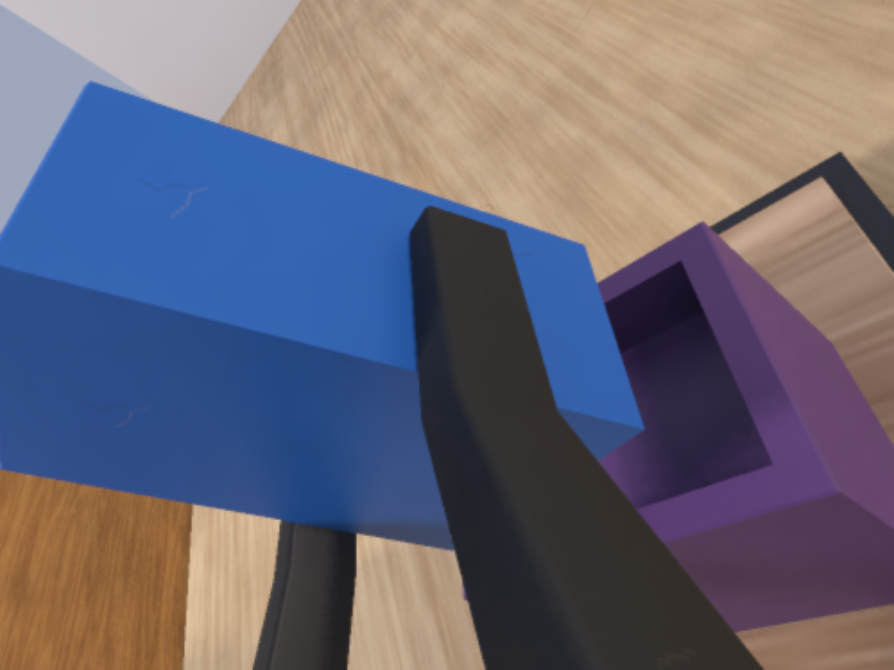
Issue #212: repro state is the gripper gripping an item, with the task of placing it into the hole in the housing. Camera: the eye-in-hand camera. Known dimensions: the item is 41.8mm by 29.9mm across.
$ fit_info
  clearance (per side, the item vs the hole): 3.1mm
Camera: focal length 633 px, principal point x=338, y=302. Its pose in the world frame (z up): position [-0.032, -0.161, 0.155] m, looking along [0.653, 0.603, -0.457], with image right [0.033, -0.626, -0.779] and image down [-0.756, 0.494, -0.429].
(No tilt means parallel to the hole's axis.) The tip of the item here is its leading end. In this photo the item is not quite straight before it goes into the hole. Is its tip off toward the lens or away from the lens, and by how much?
Toward the lens, 12.4°

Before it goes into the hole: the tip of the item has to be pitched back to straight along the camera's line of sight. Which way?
Away from the lens

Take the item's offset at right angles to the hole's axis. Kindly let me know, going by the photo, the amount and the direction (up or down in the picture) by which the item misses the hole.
Down, 3.5 mm

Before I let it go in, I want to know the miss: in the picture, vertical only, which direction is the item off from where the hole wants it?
Down

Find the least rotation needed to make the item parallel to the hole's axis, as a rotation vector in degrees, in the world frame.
[18, 0, 0]

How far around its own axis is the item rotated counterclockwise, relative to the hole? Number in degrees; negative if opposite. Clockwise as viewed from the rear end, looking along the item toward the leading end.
0.5

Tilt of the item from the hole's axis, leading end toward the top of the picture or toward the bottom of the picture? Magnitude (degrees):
Up, 13.3°

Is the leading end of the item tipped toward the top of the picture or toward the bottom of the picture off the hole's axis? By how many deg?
Up, 13.3°

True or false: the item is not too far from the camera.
True

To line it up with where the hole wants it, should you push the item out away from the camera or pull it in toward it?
Push out

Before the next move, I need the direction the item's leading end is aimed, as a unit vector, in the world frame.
[0.00, -0.31, -0.95]
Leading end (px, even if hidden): x=522, y=407
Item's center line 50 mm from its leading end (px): x=194, y=325
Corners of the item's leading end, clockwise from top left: x=586, y=250, x=644, y=428, x=465, y=548, x=449, y=394
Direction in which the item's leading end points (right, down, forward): [0.93, 0.26, 0.25]
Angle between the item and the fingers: 90.0°

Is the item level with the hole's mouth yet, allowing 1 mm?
No
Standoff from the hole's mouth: 15.5 mm
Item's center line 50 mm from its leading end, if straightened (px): x=241, y=253
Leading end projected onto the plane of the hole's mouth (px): x=584, y=441
